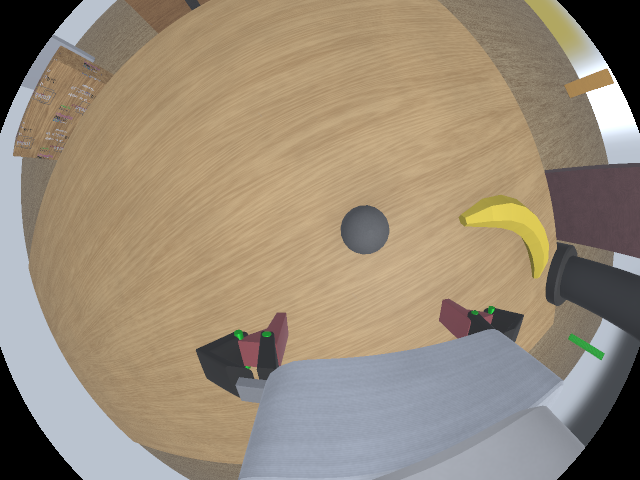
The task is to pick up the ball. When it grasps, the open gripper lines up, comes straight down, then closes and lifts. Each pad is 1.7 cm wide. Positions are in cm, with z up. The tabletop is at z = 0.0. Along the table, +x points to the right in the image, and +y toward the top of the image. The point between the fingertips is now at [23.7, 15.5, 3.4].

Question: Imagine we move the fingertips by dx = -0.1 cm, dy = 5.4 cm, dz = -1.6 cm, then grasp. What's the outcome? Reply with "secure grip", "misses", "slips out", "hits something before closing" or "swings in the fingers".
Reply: secure grip

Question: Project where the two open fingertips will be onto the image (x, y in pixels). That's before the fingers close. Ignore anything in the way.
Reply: [286, 235] and [437, 230]

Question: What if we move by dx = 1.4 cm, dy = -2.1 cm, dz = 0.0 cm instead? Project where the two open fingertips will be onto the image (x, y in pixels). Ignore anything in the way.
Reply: [310, 350] and [450, 332]

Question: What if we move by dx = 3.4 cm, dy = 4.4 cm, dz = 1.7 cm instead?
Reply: [349, 263] and [501, 251]

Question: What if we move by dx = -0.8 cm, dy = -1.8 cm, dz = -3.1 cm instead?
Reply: [284, 324] and [410, 315]

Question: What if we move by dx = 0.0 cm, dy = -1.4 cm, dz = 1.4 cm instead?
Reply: [285, 354] and [446, 337]
